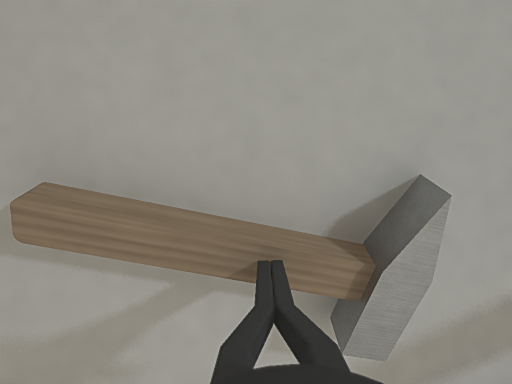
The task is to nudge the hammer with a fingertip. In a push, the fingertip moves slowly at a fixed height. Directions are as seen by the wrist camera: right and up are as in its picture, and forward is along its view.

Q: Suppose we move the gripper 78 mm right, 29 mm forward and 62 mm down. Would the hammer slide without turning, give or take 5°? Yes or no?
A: No

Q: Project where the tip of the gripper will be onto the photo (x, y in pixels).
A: [397, 362]

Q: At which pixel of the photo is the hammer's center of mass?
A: [365, 281]

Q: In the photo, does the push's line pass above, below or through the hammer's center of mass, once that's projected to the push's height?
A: Below it

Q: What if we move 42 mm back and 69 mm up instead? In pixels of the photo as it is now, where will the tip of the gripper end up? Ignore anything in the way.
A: [275, 111]
